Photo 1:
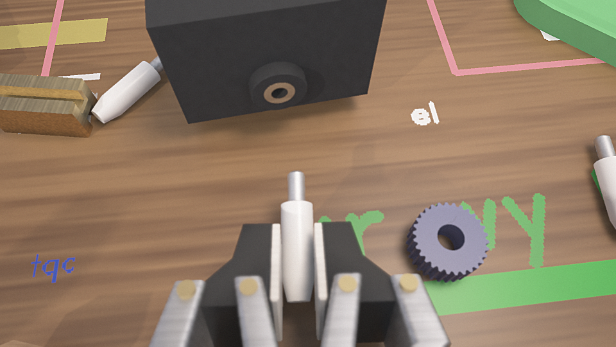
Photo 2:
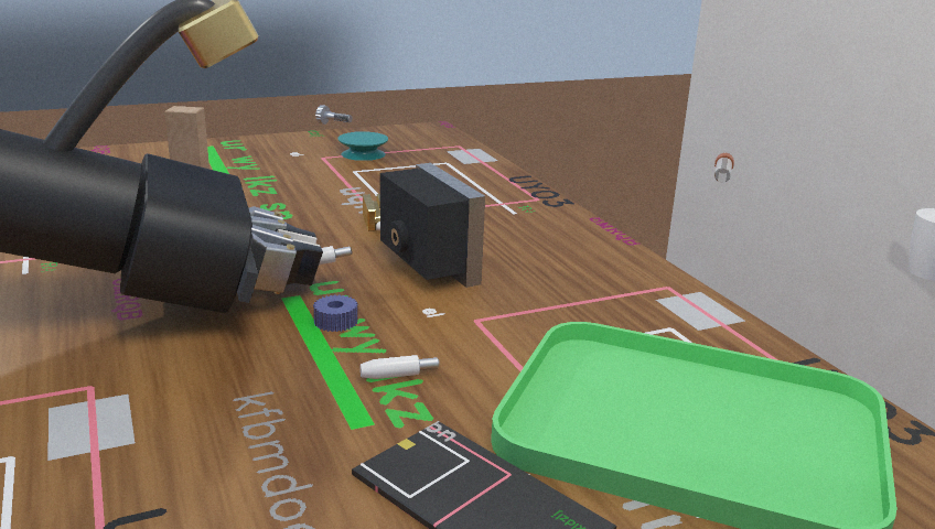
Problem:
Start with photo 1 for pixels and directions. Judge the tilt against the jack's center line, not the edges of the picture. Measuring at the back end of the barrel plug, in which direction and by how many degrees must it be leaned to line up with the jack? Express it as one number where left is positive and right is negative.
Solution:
-10°
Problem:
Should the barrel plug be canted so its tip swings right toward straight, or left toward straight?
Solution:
Left
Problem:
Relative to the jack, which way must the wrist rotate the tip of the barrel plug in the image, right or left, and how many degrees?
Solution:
Left, 10 degrees
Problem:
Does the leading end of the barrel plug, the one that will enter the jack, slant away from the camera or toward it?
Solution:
toward
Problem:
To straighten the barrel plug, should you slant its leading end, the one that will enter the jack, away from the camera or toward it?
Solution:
away
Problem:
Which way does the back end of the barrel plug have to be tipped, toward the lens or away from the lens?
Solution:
Toward the lens
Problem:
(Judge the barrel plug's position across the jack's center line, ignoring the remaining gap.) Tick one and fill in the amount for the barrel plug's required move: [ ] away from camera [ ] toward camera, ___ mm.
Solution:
Toward camera, 4.2 mm
